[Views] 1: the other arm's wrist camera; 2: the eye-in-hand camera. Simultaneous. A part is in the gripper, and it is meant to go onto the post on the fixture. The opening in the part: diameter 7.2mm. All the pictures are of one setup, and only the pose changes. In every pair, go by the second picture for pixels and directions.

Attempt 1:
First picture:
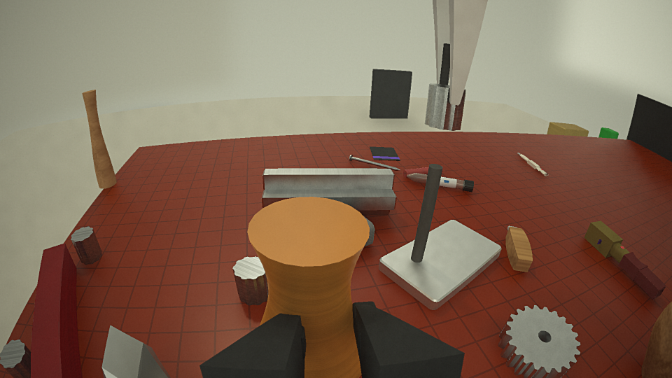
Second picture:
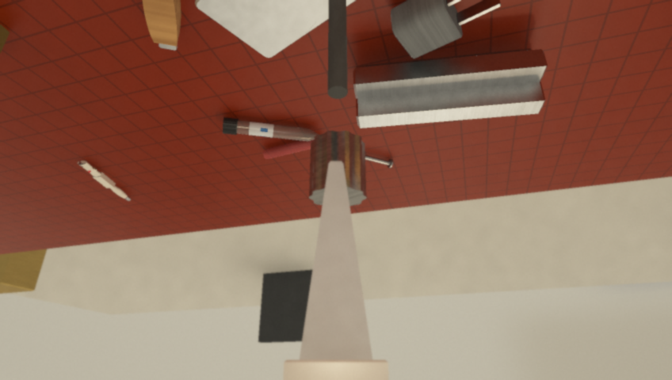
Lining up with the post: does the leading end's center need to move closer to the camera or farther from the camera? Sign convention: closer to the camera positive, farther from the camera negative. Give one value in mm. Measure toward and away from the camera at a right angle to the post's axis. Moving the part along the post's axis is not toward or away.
-0.1

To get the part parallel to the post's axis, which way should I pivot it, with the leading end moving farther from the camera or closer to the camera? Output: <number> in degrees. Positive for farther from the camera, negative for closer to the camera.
2

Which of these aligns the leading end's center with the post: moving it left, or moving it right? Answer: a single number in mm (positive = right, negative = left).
0.0

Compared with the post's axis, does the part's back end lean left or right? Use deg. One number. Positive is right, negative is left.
0
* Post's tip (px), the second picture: (337, 92)

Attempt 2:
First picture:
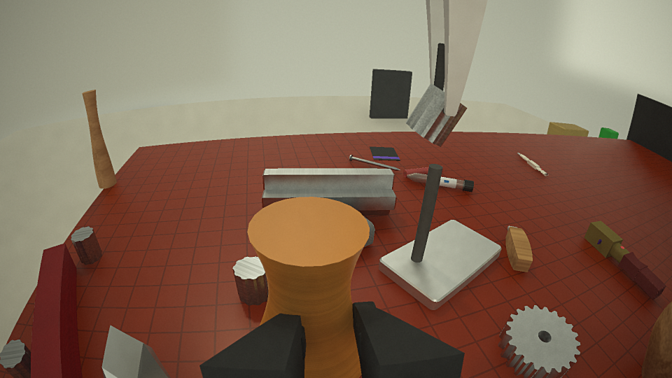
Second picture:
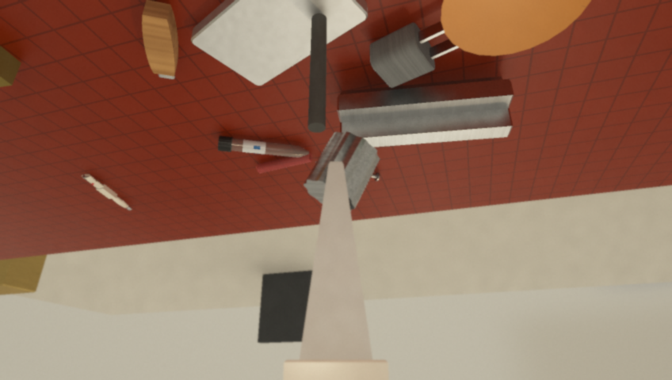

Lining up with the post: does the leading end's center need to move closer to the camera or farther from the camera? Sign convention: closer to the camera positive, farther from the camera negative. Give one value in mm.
-20.4

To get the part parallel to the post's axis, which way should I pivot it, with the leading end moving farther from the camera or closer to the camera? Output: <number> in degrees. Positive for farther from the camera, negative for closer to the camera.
1

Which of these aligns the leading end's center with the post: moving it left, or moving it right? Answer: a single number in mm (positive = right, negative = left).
-13.5

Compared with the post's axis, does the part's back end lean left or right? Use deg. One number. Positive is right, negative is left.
-26
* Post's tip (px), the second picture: (316, 127)

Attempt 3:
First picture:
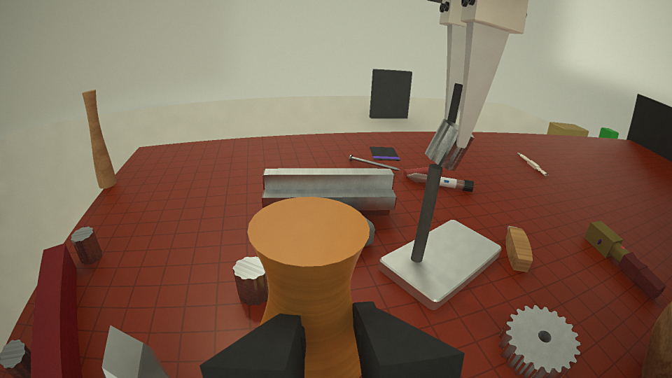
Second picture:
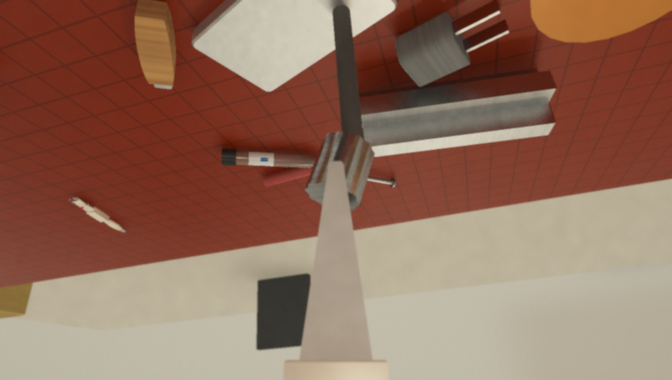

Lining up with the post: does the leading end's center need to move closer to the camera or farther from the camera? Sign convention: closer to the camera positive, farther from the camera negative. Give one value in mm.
-0.2

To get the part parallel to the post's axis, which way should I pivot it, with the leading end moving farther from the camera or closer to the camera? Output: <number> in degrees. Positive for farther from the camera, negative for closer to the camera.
-3

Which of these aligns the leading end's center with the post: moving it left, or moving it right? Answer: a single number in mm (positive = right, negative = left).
1.7

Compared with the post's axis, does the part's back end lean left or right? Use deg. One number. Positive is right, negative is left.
-20
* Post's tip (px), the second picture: (353, 139)

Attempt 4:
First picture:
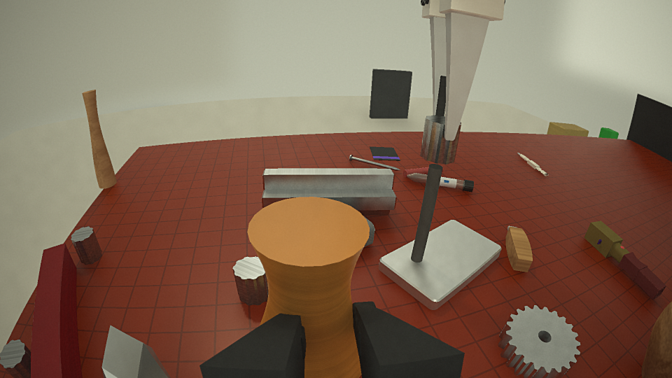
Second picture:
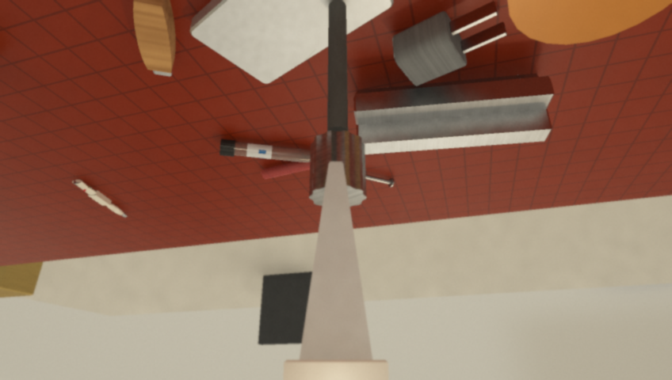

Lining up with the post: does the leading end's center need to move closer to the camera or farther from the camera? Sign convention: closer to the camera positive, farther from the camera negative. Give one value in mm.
0.0

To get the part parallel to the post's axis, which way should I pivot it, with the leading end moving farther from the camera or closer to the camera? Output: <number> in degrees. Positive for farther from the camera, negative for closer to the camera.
0

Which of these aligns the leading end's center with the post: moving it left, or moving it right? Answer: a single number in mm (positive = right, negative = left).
0.0

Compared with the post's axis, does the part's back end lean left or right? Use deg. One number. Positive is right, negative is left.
0
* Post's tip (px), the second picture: (337, 132)

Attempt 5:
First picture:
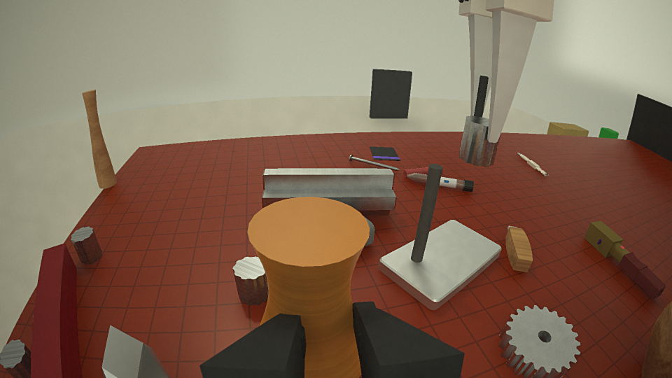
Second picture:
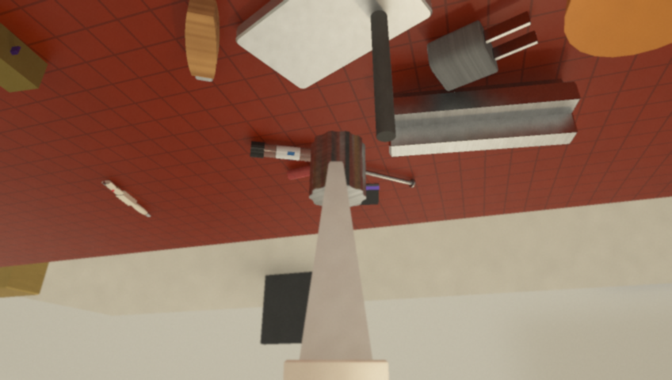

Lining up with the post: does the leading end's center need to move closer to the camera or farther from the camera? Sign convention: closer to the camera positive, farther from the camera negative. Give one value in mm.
-9.2

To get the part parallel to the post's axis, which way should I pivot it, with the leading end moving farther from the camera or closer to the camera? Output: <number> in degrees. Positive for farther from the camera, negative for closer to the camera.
-1

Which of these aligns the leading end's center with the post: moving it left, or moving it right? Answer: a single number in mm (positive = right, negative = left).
16.3

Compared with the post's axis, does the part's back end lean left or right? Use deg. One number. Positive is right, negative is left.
-1
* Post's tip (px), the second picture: (386, 136)
